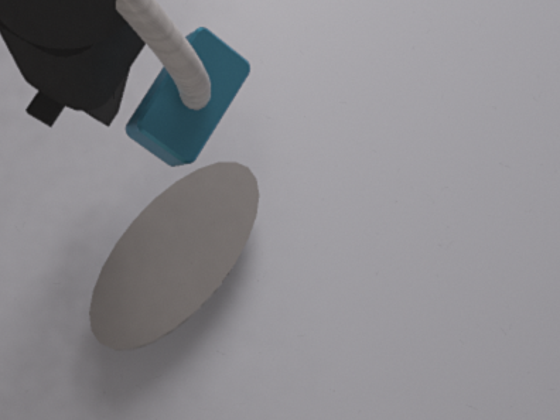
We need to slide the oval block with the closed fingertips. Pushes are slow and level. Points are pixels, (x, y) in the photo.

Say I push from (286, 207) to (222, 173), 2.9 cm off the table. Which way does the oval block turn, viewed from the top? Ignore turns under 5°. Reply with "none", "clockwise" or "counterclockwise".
counterclockwise

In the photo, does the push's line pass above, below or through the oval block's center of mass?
Above it
